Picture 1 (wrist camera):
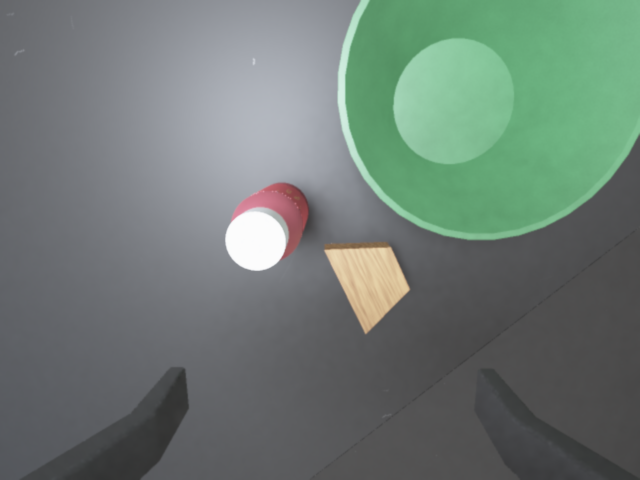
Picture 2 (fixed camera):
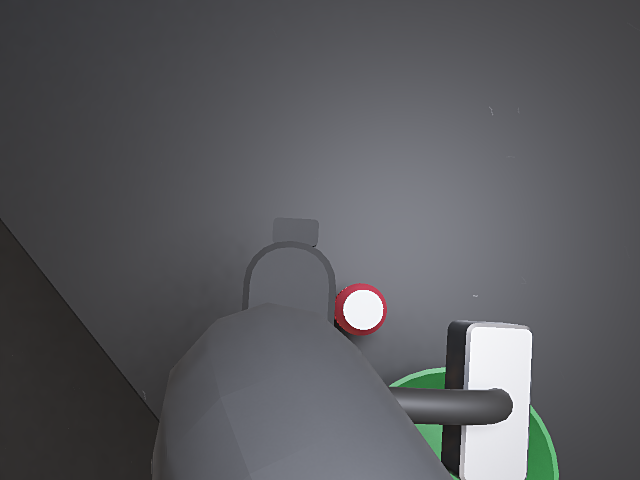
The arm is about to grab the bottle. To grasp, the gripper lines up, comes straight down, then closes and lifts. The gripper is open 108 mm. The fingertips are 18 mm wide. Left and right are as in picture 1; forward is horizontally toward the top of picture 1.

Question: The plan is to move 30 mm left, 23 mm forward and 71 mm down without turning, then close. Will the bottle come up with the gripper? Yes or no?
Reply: No

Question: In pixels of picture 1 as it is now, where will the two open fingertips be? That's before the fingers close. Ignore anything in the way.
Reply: (175, 272) and (373, 272)

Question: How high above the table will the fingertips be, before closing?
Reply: 83 mm

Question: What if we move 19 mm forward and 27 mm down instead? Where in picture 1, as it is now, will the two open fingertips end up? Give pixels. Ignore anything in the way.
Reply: (206, 312) and (456, 312)

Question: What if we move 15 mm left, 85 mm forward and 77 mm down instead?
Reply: (200, 156) and (406, 155)
